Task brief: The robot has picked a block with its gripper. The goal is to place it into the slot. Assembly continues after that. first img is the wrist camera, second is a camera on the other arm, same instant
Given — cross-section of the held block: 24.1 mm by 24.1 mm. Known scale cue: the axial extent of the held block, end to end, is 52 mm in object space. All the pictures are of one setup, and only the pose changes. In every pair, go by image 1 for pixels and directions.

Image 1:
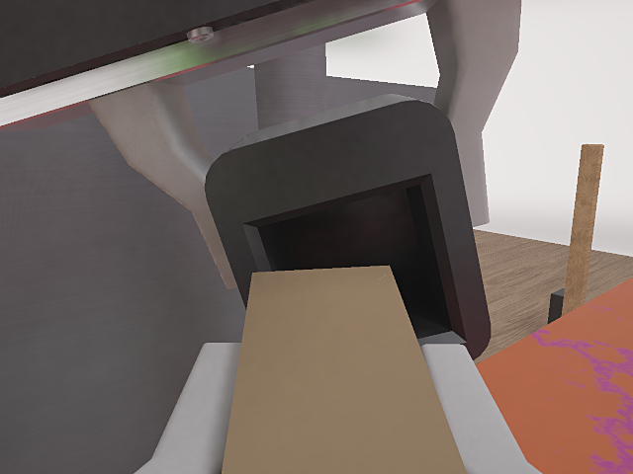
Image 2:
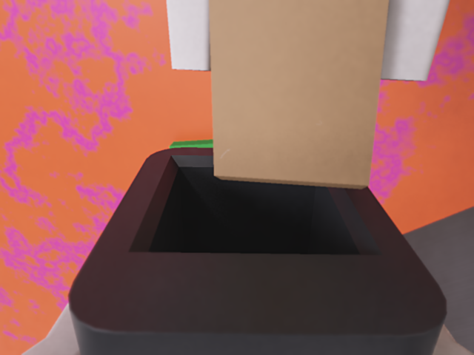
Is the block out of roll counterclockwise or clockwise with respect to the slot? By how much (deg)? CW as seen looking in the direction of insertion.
clockwise, 14°

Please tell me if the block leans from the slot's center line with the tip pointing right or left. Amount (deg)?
left, 3°

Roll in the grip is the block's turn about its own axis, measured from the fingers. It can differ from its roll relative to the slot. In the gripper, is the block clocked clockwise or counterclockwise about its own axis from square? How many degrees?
counterclockwise, 2°
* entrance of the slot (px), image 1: [358, 285]

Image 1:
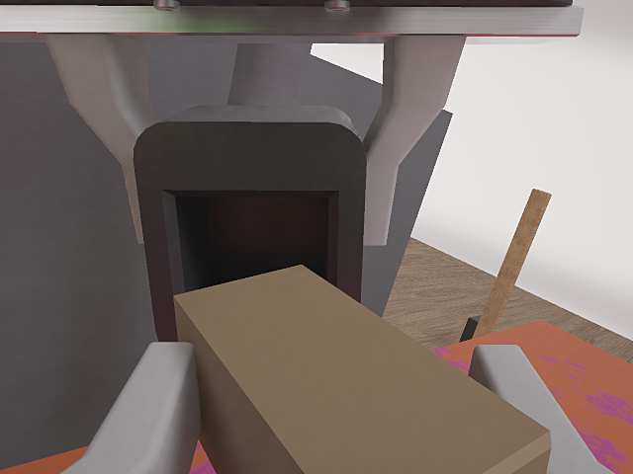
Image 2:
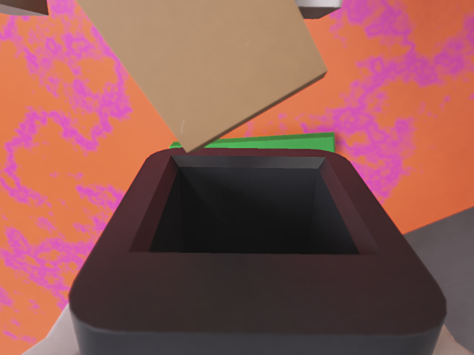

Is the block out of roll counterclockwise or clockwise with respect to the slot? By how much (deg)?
0°

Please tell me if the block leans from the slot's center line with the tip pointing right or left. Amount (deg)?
left, 30°

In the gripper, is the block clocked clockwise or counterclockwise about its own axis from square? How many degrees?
0°
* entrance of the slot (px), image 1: [253, 270]

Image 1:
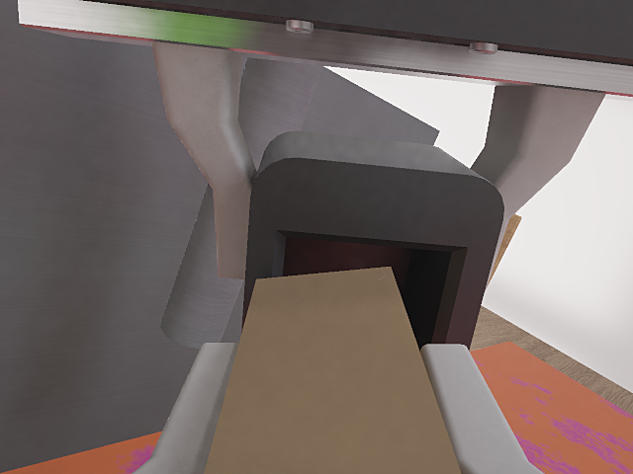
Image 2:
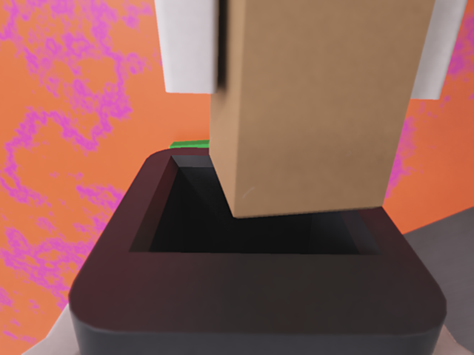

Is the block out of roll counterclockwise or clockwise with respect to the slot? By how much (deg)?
counterclockwise, 12°

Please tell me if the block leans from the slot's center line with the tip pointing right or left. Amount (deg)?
right, 2°

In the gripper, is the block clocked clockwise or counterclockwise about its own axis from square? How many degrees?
counterclockwise, 6°
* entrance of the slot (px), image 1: [359, 322]

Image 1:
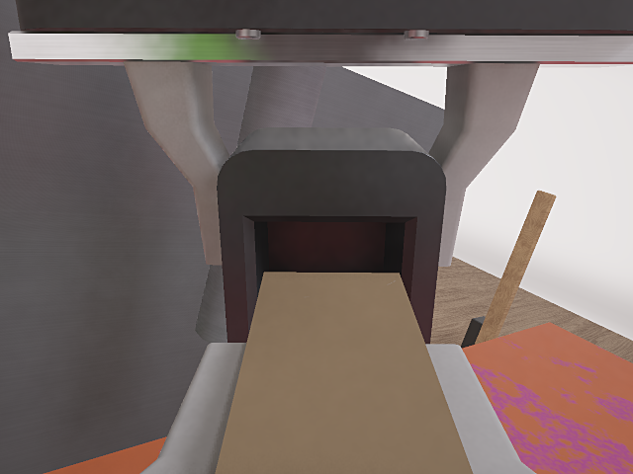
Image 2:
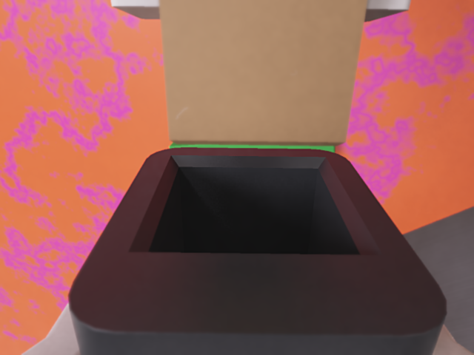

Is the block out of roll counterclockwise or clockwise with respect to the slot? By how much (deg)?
0°

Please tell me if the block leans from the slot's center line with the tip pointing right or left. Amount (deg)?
0°

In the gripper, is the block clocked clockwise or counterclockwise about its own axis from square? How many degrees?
0°
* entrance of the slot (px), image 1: [328, 293]

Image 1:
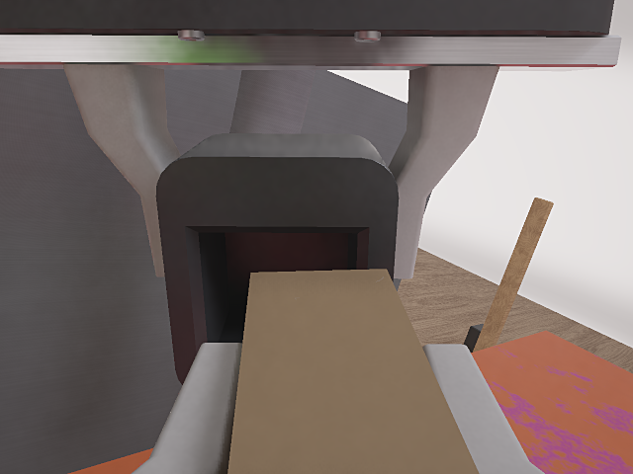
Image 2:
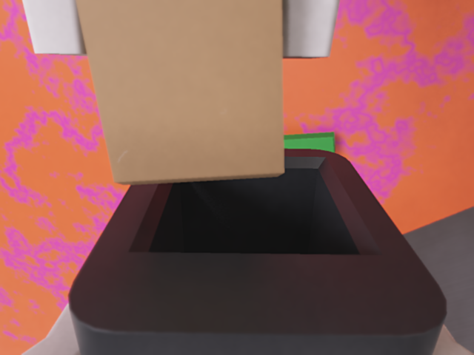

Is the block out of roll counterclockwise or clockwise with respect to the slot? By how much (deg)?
0°

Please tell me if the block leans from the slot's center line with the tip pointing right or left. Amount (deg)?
left, 5°

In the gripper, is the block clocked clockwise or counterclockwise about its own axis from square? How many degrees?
0°
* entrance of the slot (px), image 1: [278, 308]

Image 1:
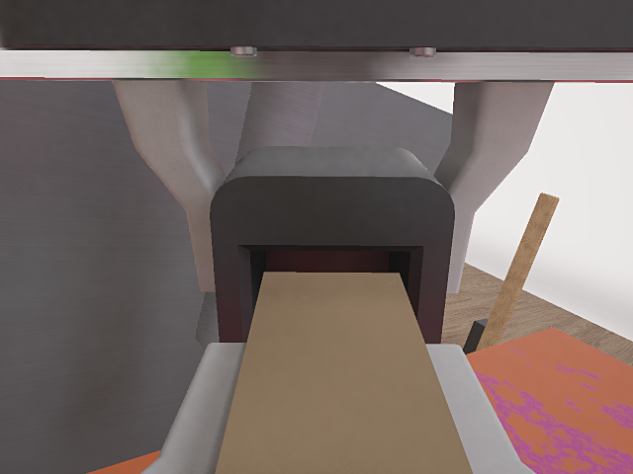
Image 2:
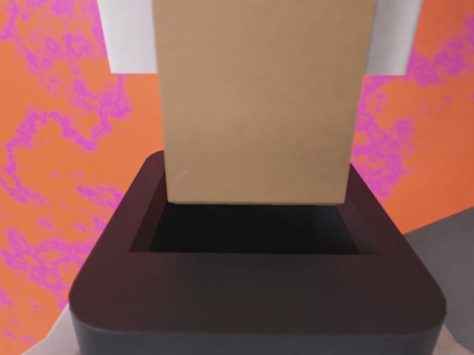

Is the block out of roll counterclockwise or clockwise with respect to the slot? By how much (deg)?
0°

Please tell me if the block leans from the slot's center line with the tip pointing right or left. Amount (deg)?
0°

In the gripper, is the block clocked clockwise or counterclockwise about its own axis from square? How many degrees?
0°
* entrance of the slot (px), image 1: [329, 326]
